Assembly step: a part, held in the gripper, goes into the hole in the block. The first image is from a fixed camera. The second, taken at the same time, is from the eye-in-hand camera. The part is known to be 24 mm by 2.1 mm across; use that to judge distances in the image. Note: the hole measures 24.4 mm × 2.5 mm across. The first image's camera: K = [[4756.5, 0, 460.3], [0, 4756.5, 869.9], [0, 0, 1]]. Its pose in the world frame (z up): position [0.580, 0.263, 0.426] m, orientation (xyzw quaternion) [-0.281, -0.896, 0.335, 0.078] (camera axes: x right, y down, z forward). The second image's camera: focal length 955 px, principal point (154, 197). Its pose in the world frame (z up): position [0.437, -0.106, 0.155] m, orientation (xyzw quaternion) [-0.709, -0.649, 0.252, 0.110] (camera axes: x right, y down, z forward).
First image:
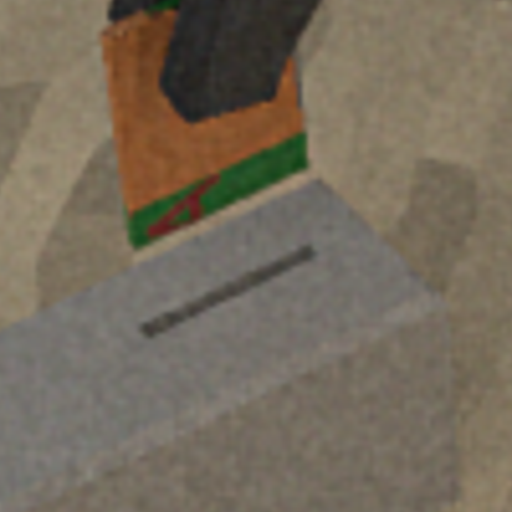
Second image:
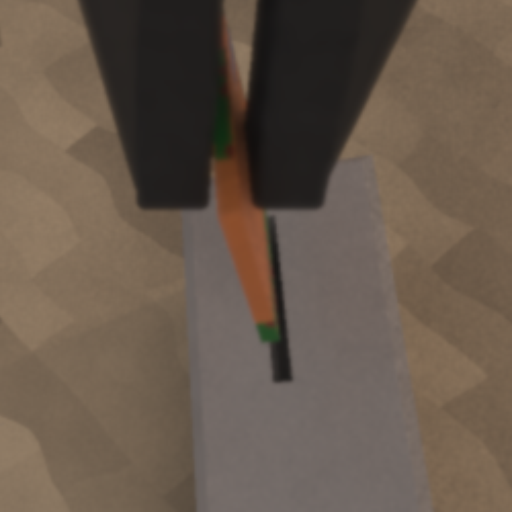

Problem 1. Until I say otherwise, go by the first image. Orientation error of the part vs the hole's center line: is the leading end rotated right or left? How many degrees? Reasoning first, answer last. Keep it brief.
Leading end at (219, 205)
10 mm back along its center line: (211, 141)
If it were straight, that would be at (212, 141)
The difference has a component of 0.1 px left
At about 8.58 px/mm, that's 0.1 / 8.58 = 0.0 mm
Its back end leans asin(0.0 / 10) = 0° that way
Final answer: 0°
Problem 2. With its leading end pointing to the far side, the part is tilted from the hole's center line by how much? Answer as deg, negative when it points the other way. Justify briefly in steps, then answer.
If it were straight, the part would be seen about 48° from end-on
It's seen about 49° from end-on
Its back end leans 49 - 48 = 1° to the far side, so its leading end points to the near side
Final answer: -1
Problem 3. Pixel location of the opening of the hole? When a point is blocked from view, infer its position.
(228, 291)
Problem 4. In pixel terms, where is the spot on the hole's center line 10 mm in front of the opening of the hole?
(221, 229)
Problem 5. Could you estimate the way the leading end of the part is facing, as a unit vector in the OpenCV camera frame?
[0.05, 0.65, 0.76]
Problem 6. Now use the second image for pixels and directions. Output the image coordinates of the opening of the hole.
(274, 295)
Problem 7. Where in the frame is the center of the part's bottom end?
(262, 250)
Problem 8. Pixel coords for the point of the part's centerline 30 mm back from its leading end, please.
(223, 114)
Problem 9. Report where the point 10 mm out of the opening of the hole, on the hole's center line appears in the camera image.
(265, 263)
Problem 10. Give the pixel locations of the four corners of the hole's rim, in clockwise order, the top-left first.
(257, 217), (275, 215), (292, 381), (273, 383)
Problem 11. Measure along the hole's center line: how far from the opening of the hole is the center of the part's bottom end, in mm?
13.6 mm
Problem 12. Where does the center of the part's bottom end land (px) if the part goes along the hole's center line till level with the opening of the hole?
(274, 294)
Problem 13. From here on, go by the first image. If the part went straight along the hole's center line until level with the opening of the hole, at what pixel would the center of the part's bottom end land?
(229, 290)
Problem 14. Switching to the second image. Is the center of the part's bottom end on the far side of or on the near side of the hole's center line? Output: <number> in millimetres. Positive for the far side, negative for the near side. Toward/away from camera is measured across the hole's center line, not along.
0.1
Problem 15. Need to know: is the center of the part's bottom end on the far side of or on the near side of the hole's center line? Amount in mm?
far side, 0.1 mm
